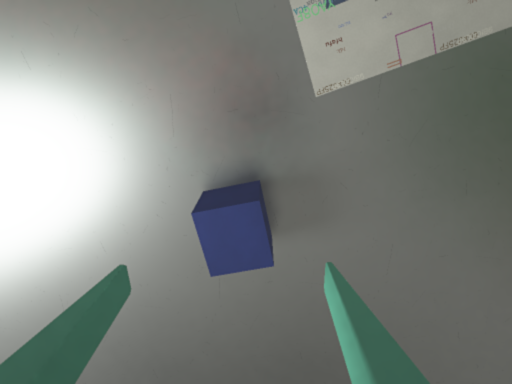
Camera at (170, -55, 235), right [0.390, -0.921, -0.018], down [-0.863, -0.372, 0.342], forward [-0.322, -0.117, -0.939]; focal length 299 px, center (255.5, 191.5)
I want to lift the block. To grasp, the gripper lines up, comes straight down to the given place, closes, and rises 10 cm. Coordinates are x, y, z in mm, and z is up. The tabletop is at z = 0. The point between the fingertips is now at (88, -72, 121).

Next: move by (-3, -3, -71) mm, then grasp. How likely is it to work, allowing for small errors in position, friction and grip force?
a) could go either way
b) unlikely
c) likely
b

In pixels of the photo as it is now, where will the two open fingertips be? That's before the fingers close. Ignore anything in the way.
(175, 219) and (306, 217)

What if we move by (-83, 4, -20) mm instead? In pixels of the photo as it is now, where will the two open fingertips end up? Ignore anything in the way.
(102, 359) and (248, 359)
